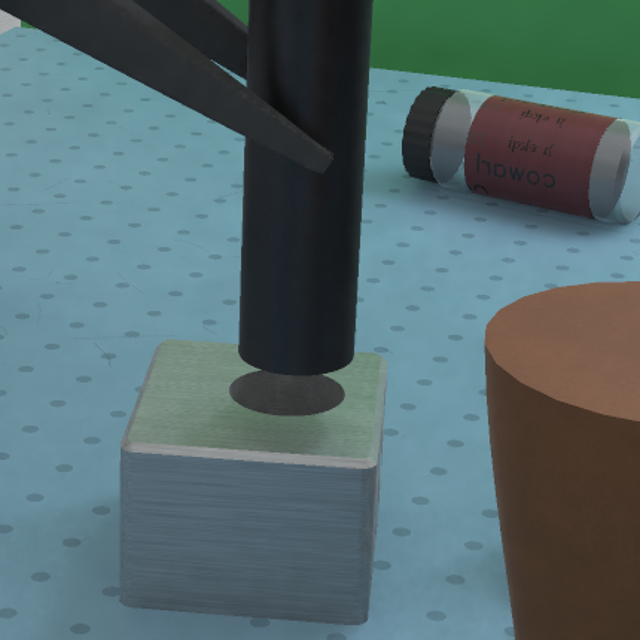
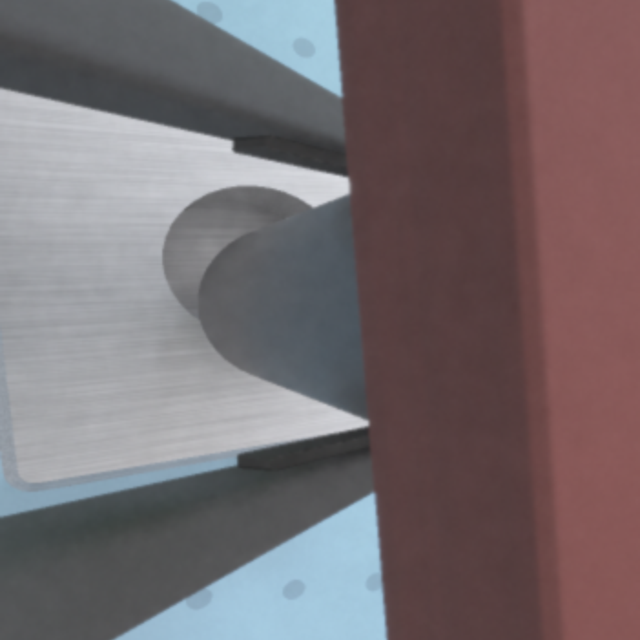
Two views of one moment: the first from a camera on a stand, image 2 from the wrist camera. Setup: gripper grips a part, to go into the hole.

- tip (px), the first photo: (296, 352)
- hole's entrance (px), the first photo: (286, 391)
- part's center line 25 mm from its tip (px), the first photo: (300, 259)
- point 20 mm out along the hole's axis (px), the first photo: (289, 320)
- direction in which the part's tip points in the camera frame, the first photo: [-0.02, 0.92, 0.39]
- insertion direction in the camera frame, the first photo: [-0.02, 0.92, 0.39]
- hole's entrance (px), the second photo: (260, 262)
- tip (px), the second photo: (295, 304)
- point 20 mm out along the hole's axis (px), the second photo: (282, 257)
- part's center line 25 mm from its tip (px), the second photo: (332, 304)
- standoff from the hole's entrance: 14.8 mm
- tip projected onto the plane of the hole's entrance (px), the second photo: (278, 304)
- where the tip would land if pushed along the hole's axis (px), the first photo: (293, 405)

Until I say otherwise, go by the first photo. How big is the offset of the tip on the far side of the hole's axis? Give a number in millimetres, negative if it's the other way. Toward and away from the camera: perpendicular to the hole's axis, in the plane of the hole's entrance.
-8.6

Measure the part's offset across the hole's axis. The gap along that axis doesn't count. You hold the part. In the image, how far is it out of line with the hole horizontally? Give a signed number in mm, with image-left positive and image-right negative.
-1.9 mm

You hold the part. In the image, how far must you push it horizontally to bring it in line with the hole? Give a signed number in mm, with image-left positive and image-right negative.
+1.9 mm

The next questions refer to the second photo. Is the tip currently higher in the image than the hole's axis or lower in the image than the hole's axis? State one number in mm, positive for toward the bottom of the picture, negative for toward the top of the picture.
+8.3
